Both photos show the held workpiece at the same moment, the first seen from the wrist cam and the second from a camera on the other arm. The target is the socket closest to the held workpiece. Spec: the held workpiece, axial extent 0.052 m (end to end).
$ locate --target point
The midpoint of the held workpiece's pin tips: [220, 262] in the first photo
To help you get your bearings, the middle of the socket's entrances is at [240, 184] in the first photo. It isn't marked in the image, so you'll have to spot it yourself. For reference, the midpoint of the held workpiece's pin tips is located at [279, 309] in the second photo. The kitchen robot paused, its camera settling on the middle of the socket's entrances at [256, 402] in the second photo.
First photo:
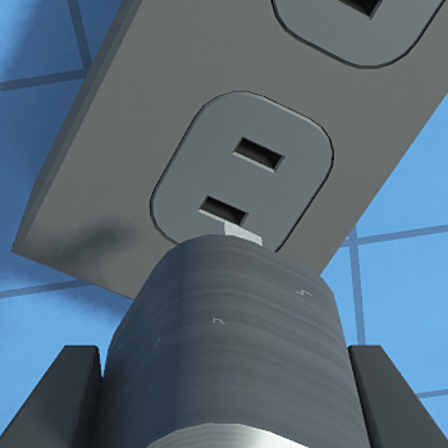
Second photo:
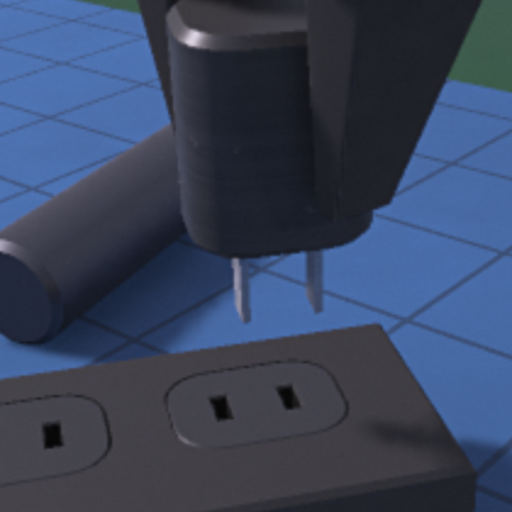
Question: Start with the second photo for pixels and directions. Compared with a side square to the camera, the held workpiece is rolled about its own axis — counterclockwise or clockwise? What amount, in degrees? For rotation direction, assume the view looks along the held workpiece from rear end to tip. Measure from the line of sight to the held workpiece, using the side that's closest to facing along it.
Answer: counterclockwise, 12 deg
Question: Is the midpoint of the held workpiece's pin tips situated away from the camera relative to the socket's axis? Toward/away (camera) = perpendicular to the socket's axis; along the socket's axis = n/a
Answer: no
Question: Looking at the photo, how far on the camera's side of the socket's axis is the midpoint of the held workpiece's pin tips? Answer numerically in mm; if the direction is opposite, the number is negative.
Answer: +2
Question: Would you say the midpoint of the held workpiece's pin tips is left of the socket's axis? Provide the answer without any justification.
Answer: no
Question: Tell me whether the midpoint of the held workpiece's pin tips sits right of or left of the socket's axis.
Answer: right
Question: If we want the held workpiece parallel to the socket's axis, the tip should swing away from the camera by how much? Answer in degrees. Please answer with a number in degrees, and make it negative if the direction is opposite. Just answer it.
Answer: -2
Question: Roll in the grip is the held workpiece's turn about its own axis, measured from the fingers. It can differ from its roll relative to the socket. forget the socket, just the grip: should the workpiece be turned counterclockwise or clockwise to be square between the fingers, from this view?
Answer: counterclockwise
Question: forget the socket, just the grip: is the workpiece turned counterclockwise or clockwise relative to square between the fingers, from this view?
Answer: clockwise
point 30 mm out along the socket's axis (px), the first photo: [254, 286]
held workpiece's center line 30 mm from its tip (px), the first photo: [222, 400]
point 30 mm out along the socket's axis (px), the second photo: [248, 254]
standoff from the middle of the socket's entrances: 20 mm
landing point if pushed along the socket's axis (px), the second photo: [282, 406]
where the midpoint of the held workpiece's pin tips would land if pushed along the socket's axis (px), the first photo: [215, 197]
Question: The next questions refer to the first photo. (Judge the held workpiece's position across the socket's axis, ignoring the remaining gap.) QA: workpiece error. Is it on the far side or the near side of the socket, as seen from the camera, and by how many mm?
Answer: Far side, 2 mm
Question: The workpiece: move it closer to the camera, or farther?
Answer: Closer
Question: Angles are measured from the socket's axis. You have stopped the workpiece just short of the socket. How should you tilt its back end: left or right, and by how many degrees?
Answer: Right, 2°
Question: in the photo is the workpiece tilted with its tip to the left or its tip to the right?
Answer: right
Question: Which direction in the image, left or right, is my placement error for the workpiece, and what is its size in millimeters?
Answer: Left, 5 mm
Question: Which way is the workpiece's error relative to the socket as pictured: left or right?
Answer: Left
